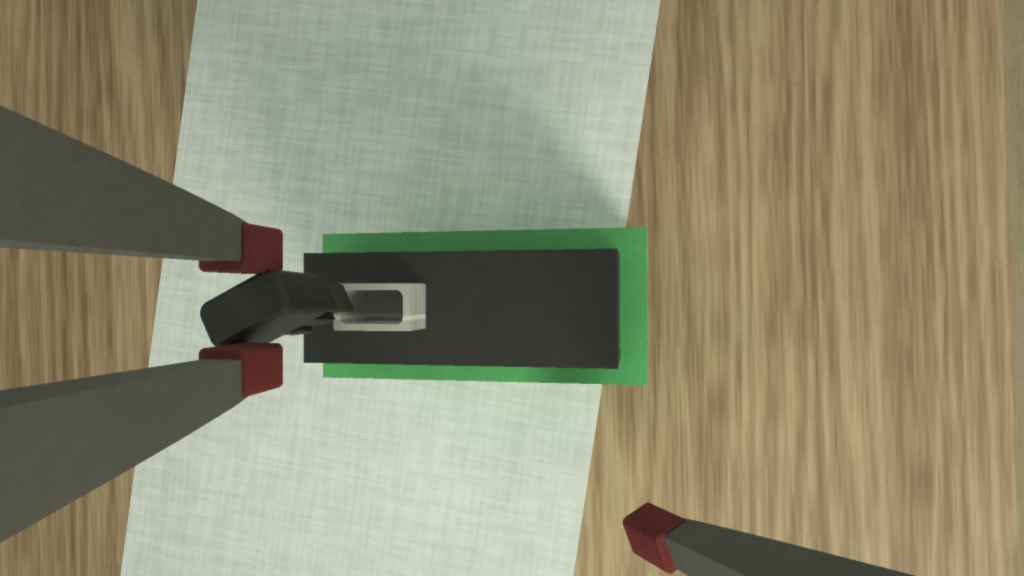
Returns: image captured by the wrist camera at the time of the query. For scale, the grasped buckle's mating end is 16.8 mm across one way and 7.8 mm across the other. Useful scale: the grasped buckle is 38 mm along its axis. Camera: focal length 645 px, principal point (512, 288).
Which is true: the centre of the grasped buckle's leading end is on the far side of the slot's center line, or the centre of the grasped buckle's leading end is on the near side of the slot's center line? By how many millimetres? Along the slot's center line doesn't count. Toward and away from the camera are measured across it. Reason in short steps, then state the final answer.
Tip at (325, 309), slot at (371, 307)
Gap along the axis ≈ 1.0 mm
Pushed straight in, it lands at (327, 309)
Its miss has a component of 43.9 px to the far side
Scale that way ≈ 3.41 px/mm
Offset = 43.9 / 3.41 = 12.9 mm
Final answer: 12.9 mm to the far side
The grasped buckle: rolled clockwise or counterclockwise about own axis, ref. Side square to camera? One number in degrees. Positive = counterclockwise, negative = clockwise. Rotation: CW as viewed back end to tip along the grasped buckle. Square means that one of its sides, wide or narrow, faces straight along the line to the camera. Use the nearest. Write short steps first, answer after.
Across its tip, its midline runs from (319, 296) to (331, 321)
Square to the camera, that would run from (325, 294) to (325, 323)
So it's rolled about 27° counterclockwise
Final answer: +27
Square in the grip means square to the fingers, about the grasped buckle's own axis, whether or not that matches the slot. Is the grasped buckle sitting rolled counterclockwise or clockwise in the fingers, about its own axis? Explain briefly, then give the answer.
Across its tip, its midline runs from (319, 296) to (331, 321)
Square in the fingers, that would run from (325, 294) to (325, 323)
So it's rolled about 27° counterclockwise
Final answer: counterclockwise
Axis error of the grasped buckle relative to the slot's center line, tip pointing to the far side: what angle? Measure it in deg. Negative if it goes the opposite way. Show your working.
If it were straight, the grasped buckle would be seen about 27° from end-on
It's seen about 27° from end-on
Its back end leans 27 - 27 = 0°
Final answer: 0
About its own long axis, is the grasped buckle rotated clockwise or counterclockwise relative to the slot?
counterclockwise
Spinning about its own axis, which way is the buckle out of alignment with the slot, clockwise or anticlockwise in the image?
It's out anticlockwise.
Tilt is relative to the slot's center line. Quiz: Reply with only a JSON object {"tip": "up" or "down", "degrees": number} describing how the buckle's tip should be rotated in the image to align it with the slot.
{"tip": "up", "degrees": 2}
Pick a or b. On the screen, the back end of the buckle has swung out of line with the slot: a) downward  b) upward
b
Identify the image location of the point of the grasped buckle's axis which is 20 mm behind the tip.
(286, 308)
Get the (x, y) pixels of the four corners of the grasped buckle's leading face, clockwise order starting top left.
(296, 308), (342, 284), (354, 309), (308, 334)
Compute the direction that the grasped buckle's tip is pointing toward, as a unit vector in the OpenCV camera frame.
[0.19, 0.04, 0.98]
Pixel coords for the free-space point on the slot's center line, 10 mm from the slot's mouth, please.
(355, 308)
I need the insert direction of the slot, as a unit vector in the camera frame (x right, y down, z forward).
[0.19, 0.00, 0.98]
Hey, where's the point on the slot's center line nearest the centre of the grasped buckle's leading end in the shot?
(369, 307)
